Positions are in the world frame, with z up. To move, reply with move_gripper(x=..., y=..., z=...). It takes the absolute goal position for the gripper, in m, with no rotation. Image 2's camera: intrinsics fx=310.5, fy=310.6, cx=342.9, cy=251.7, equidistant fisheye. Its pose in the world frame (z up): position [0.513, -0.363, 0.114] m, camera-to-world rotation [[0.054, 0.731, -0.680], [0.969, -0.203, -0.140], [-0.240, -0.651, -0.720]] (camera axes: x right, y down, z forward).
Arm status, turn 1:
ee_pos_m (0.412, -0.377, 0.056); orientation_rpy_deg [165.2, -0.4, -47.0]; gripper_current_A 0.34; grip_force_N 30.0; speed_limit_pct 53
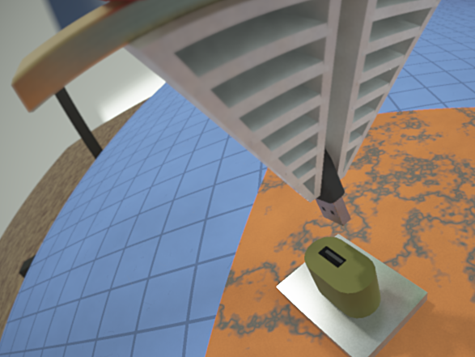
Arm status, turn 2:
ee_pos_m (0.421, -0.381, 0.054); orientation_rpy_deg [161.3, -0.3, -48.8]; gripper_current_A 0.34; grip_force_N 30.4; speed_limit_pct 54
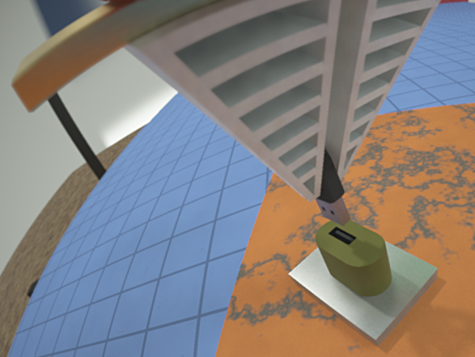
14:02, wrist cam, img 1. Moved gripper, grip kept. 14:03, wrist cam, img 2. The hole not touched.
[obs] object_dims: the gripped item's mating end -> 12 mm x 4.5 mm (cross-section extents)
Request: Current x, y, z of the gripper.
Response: (0.421, -0.381, 0.054)

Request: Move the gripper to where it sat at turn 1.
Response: move_gripper(x=0.412, y=-0.377, z=0.056)

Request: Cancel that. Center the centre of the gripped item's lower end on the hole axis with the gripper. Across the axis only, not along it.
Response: move_gripper(x=0.420, y=-0.382, z=0.054)
